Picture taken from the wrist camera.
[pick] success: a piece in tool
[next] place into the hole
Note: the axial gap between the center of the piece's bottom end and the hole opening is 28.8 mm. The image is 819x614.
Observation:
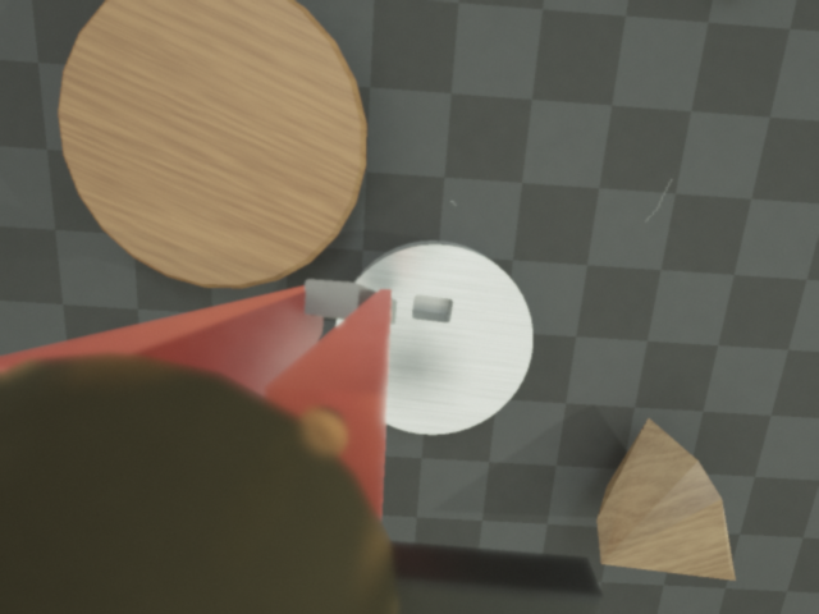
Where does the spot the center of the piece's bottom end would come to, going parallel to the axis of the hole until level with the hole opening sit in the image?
(379, 295)
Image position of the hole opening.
(432, 309)
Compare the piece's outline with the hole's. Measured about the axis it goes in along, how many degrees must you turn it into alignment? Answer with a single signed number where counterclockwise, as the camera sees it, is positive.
-4 degrees
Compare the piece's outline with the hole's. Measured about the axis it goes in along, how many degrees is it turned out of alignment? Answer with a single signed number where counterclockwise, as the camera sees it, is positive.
+4 degrees
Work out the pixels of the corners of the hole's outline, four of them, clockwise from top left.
(414, 294), (453, 299), (450, 323), (411, 318)
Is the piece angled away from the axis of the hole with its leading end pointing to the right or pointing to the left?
right
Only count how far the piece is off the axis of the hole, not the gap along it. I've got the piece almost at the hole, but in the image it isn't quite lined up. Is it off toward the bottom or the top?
top
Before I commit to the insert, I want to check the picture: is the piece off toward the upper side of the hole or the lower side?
It's off toward the upper side in the picture.
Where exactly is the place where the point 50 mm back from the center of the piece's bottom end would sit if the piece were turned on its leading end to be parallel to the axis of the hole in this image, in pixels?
(365, 351)
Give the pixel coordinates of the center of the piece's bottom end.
(375, 310)
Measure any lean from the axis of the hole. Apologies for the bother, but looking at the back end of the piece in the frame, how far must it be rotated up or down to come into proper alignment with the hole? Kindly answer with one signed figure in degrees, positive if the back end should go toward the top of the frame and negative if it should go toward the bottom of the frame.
-18°
